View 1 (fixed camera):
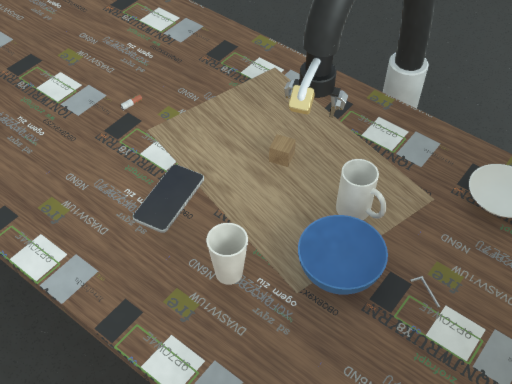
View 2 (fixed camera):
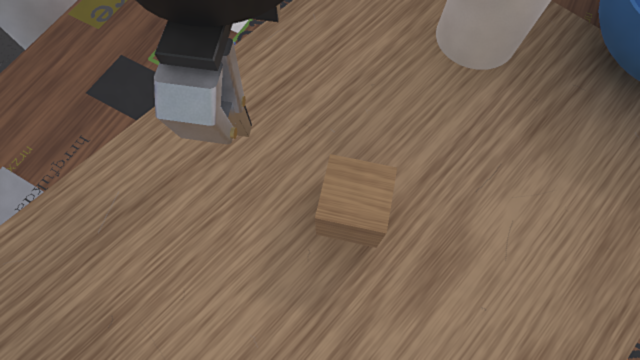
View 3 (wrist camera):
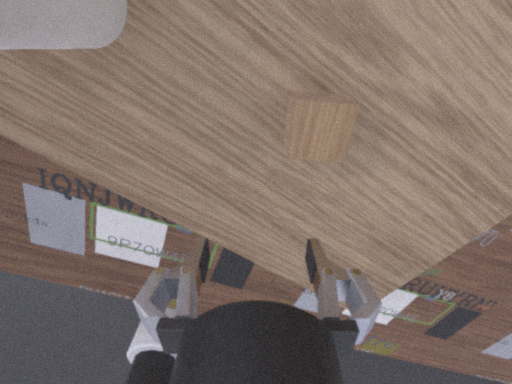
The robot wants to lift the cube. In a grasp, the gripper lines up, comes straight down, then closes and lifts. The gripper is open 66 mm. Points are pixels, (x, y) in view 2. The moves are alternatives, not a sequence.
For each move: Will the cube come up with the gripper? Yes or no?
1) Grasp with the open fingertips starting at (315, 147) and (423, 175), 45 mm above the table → No
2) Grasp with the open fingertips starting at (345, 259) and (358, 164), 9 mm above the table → Yes
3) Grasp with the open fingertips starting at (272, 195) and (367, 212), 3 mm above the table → No
